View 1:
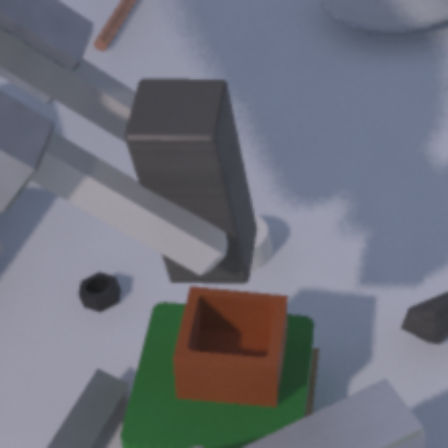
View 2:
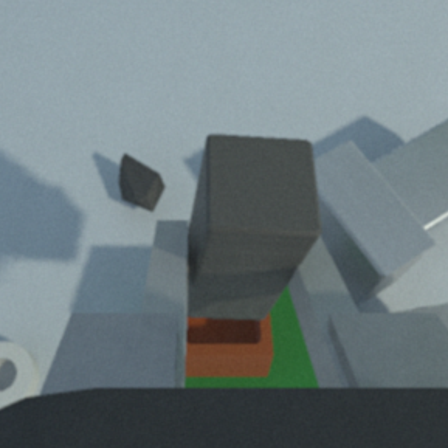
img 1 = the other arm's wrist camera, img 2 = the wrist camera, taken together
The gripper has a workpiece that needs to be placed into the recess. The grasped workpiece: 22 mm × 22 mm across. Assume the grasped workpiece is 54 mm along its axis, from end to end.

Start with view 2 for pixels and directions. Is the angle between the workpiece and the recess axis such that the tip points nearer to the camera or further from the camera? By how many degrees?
Further, 7°
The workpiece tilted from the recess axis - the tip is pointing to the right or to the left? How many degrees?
Left, 6°
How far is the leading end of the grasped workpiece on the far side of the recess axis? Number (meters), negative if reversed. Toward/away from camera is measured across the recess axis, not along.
-0.005
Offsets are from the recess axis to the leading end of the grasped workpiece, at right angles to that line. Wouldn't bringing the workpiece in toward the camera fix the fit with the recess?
No
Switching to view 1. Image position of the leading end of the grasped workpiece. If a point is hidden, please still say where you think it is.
(214, 255)
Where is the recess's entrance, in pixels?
(232, 325)
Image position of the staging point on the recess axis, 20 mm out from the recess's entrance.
(231, 277)
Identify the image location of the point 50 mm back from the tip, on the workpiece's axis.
(179, 118)
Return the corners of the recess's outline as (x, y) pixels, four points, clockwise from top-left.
(198, 294), (276, 301), (267, 358), (186, 350)
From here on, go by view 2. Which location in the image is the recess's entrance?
(222, 308)
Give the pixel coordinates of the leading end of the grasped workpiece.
(224, 280)
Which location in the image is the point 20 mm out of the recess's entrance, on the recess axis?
(224, 278)
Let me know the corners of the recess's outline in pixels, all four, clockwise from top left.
(185, 275), (256, 275), (261, 344), (184, 344)
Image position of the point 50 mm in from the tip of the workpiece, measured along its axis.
(258, 190)
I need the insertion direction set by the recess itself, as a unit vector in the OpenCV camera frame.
[0.00, 0.62, 0.78]
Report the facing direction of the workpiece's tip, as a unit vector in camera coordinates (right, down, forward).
[-0.10, 0.51, 0.86]
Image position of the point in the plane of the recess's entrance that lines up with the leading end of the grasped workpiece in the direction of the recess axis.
(221, 322)
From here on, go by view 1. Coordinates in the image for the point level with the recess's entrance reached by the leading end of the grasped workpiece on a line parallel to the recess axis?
(216, 322)
